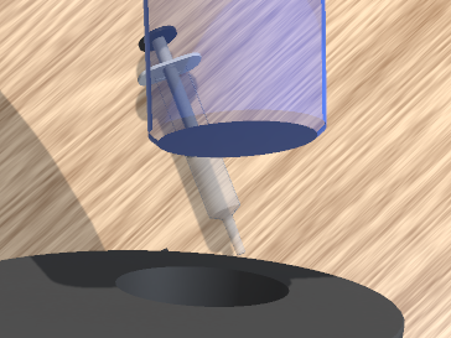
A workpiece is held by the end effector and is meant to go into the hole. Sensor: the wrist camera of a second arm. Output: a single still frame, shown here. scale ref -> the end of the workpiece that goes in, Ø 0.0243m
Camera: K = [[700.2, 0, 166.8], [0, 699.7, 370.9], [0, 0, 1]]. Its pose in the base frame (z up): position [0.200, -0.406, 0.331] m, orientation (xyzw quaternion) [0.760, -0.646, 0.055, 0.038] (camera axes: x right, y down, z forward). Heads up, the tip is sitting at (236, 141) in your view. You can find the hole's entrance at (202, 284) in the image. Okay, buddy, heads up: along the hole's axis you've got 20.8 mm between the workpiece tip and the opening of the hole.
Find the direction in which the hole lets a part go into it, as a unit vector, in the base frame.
[-0.92, -0.16, -0.36]
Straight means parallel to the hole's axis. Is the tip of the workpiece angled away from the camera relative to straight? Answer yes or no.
no
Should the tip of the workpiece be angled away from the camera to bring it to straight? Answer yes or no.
yes
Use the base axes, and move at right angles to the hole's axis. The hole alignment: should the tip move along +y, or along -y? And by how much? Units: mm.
+y, 3.3 mm
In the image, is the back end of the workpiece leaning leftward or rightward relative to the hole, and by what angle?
Leftward, 5°
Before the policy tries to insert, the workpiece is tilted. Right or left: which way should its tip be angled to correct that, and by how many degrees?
Left, 5 degrees
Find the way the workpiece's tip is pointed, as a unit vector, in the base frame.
[-0.97, -0.21, -0.11]
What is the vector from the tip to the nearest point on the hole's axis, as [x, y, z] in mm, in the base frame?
[0.3, 3.3, -2.3]
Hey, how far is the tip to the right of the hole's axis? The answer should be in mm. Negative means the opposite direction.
+3.7
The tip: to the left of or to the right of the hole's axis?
right
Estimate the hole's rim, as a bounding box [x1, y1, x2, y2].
[115, 266, 289, 307]
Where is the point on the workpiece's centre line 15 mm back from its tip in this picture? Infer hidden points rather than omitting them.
(233, 27)
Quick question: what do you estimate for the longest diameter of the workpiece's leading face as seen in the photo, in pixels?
159 px
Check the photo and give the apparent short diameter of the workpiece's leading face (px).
36 px
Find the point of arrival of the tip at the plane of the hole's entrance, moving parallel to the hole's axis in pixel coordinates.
(226, 288)
